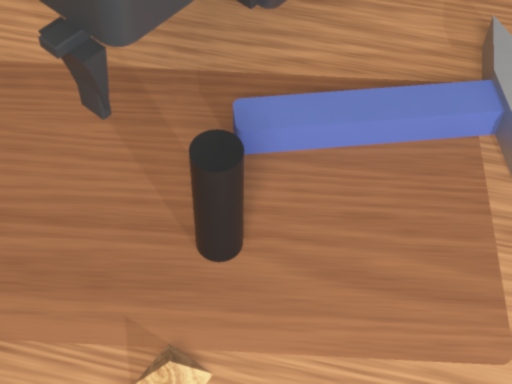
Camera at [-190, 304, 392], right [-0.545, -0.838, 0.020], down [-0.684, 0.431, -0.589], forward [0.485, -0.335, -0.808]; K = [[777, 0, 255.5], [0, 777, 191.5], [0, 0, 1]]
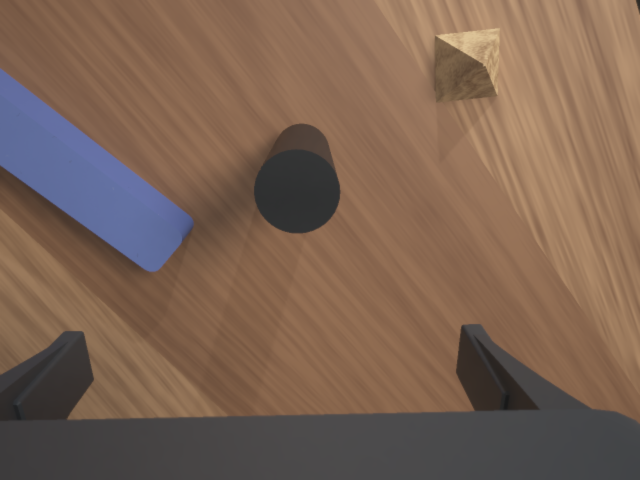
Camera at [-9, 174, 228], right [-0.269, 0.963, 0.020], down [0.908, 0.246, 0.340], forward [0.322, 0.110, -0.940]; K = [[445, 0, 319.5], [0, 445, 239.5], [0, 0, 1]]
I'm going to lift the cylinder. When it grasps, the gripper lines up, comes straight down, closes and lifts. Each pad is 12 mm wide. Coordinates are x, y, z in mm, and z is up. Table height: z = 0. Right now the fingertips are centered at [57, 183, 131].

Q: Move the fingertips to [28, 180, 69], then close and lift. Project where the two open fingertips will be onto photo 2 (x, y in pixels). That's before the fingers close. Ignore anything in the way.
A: [167, 187] and [425, 184]

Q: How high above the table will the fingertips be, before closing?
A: 69 mm

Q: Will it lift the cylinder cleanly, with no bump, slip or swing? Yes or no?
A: Yes

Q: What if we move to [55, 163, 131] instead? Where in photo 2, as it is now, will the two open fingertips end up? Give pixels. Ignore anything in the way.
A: [10, 333] and [387, 326]

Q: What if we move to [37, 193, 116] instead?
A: [160, 271] and [501, 266]

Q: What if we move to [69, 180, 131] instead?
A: [73, 390] and [430, 383]
